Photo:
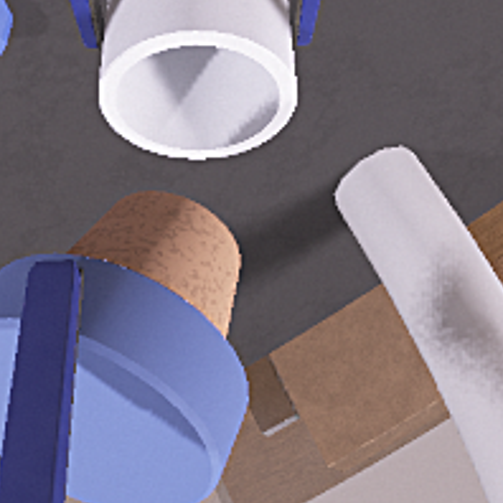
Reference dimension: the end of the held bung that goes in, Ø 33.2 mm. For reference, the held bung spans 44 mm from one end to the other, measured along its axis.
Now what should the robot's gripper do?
Tilt the held bung's tail end 18.8° right and 16.6° to the far side, pivoting on its leading end. Move the held bung 4.7 mm right and 2.1 mm to the near side. Then slide it straight in.
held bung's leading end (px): (171, 247)
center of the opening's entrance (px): (197, 101)
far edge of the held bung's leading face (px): (165, 294)
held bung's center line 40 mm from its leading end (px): (81, 413)
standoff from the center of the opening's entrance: 33.3 mm
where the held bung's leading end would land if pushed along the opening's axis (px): (174, 107)
